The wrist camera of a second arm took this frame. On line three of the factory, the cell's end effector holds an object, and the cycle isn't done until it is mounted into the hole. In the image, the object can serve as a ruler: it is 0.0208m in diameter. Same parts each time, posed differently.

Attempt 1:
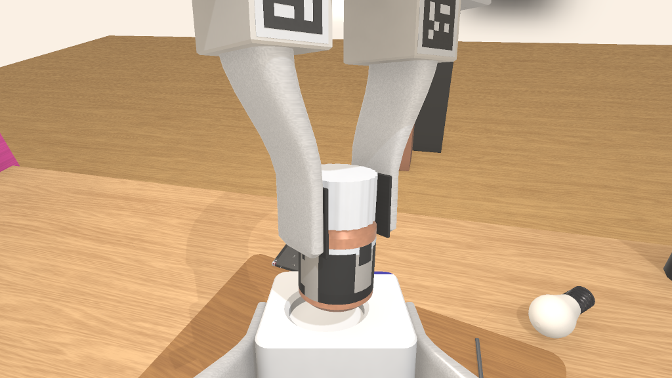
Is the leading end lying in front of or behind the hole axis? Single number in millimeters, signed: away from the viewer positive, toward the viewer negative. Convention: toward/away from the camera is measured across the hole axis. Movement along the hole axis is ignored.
-2.8
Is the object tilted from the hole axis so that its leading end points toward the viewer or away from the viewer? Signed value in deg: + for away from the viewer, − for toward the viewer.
2

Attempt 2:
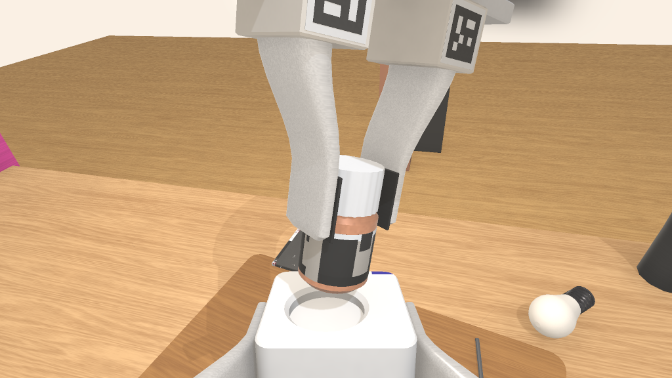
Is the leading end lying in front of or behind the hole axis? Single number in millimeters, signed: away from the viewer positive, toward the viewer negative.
3.8
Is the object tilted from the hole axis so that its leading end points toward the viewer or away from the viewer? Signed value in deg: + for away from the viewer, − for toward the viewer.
2

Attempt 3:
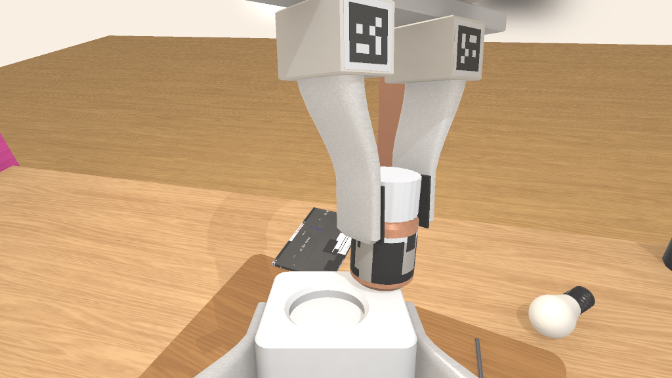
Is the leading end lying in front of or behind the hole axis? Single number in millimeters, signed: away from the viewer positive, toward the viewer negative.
16.2
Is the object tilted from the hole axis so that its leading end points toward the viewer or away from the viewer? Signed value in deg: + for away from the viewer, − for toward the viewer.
2

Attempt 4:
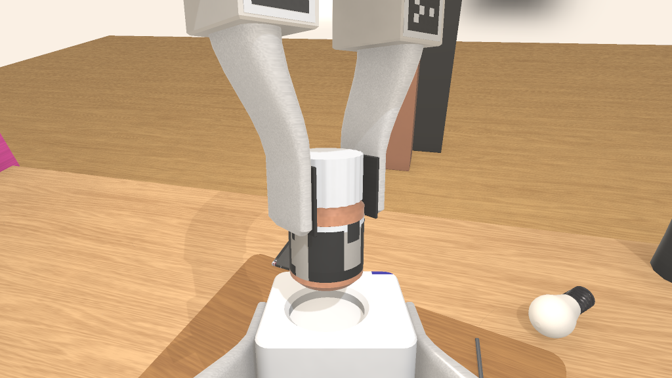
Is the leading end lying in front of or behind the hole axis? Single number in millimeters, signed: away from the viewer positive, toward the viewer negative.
0.0
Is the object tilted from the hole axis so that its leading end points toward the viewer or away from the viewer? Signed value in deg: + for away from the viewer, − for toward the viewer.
0

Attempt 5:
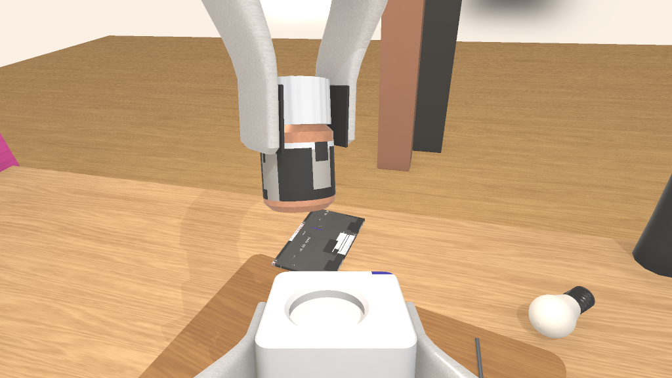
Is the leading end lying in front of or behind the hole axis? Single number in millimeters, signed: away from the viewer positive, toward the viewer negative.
7.3
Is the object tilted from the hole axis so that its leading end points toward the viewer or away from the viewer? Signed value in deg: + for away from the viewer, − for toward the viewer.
-6

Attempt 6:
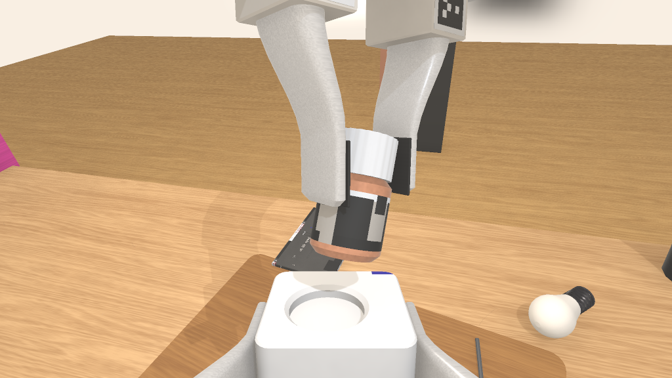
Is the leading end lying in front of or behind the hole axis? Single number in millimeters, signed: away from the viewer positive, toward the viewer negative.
2.9
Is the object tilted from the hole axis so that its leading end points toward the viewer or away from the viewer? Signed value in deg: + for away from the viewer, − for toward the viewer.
-17

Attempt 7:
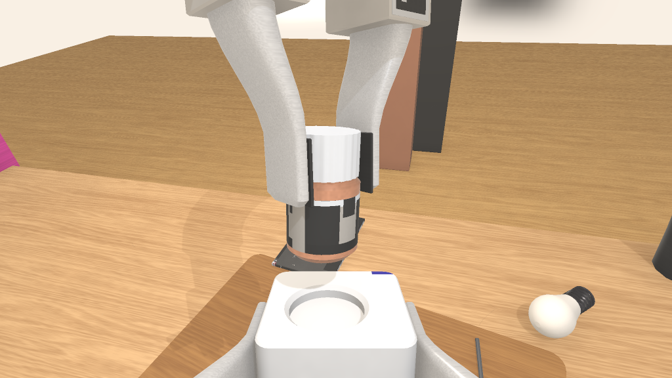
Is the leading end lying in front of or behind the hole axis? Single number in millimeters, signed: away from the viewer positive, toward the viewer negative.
5.6
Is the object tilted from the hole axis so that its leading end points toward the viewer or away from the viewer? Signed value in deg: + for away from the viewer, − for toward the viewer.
2
